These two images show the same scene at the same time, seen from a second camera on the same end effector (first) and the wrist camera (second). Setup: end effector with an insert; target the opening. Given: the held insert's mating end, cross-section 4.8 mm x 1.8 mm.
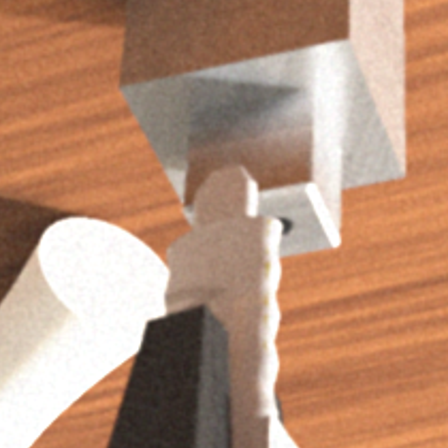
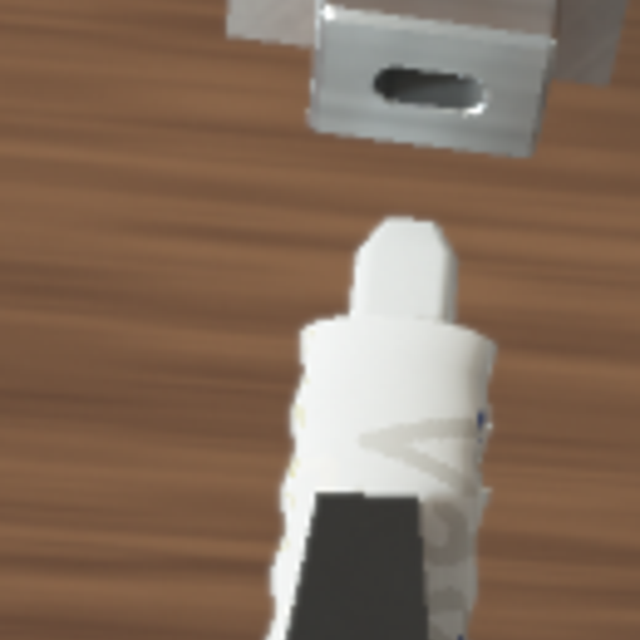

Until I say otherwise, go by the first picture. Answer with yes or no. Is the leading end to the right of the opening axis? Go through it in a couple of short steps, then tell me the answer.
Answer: Leading end at [226, 173], opening at [261, 230]
Gap along the axis ≈ 1.0 mm
Pushed straight in, it lands at [226, 163]
Its miss has a component of 38.2 px to the left
Scale that way ≈ 13.16 px/mm
Offset = 38.2 / 13.16 = 2.9 mm
Final answer: No
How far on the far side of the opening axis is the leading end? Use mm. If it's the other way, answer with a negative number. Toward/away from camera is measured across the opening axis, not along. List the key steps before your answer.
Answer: The first picture: leading end at [226, 173], opening at [261, 230]
The second picture: leading end at [411, 227], opening at [430, 91]
Let g be the gap along the axis, d the offset away from the first picture's camera, and s the offset to the right in the first picture
s ≈ -2.9 mm
In the first picture it looks -4.1 mm out along the axis: 0.75 g + 0.66 d + 0.01 s = -4.1
In the second picture it looks 6.4 mm out along the axis: 0.69 g - 0.65 d - 0.32 s = 6.4
Solving: g = 1.0 mm, d = -7.3 mm
Final answer: -7.3
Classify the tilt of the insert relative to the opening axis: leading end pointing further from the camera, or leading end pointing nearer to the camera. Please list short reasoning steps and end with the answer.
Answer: Leading end at [226, 173]
10 mm back along its center line: [221, 270]
If it were straight, that would be at [220, 276]
The difference has a component of 6.1 px nearer to the camera
At about 9.01 px/mm, that's 6.1 / 9.01 = 0.7 mm
Its back end leans asin(0.7 / 10) = 4° that way, so its leading end points further from the camera
Final answer: Further
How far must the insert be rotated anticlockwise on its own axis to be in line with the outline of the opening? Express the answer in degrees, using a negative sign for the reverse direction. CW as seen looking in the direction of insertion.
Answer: -6
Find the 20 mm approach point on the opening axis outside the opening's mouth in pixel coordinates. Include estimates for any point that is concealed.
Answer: [252, 440]
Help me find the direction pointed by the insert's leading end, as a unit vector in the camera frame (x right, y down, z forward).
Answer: [-0.04, -0.79, 0.62]
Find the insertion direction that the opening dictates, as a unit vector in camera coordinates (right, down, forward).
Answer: [-0.02, -0.83, 0.56]
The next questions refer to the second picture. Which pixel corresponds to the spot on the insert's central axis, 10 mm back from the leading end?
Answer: [394, 395]
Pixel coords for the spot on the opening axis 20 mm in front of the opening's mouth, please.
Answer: [413, 428]
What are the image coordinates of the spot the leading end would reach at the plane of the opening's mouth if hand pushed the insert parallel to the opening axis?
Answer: [412, 212]
